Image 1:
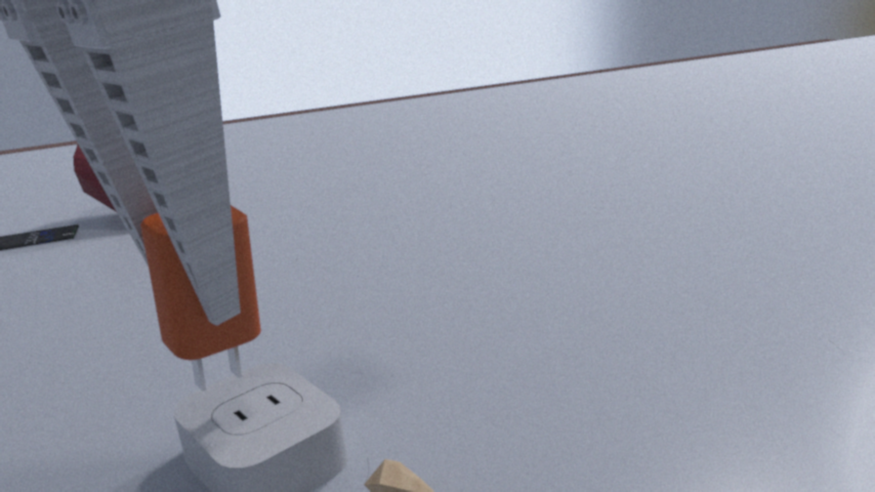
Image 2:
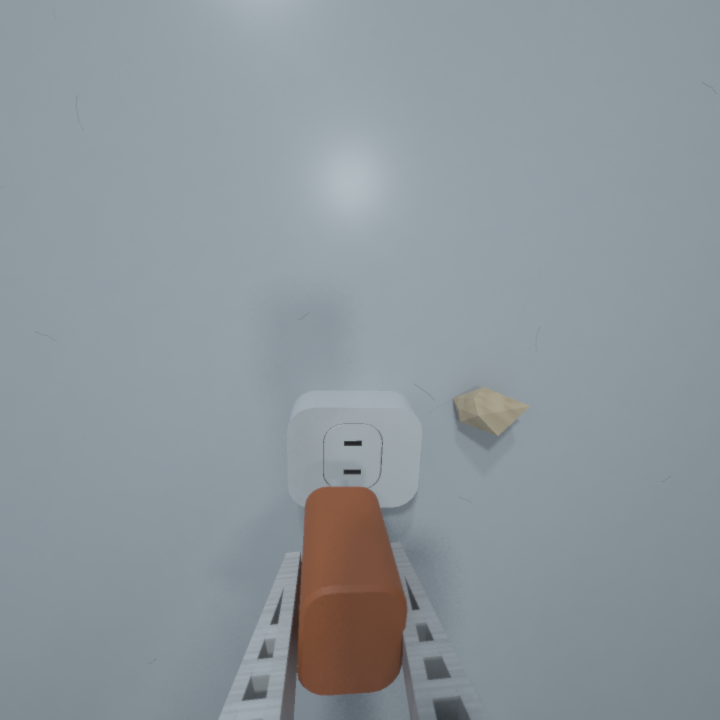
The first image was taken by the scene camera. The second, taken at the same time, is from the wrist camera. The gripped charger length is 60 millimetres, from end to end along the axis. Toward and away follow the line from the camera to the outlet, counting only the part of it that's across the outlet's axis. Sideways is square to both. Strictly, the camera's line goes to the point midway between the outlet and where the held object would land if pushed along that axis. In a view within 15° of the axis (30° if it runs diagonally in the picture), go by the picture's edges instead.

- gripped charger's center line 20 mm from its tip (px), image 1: [211, 329]
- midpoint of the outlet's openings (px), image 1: [257, 407]
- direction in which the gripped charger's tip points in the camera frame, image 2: [-0.11, -0.20, 0.97]
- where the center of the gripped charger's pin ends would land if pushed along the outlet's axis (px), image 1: [225, 411]
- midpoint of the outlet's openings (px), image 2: [352, 457]
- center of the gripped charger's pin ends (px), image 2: [337, 496]
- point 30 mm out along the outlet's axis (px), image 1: [241, 332]
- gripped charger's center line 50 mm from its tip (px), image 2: [349, 608]
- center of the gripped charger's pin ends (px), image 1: [218, 380]
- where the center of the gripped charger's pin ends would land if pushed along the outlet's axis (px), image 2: [337, 477]
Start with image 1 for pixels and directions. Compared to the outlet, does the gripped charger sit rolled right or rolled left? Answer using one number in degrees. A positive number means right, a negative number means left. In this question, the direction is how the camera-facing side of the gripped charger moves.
-2
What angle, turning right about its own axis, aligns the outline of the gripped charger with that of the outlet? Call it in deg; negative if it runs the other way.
2
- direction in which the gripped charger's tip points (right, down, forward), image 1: [0.01, 0.92, 0.40]
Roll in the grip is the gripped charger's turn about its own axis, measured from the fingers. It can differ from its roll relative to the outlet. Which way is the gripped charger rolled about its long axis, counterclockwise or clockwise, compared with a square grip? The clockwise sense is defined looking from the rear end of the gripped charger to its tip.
clockwise
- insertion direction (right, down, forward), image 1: [0.07, 0.91, 0.40]
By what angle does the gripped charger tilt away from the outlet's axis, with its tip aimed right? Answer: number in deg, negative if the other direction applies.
-3
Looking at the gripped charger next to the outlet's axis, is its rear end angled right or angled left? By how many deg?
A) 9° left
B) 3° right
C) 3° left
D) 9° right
B
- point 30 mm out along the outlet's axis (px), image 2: [357, 503]
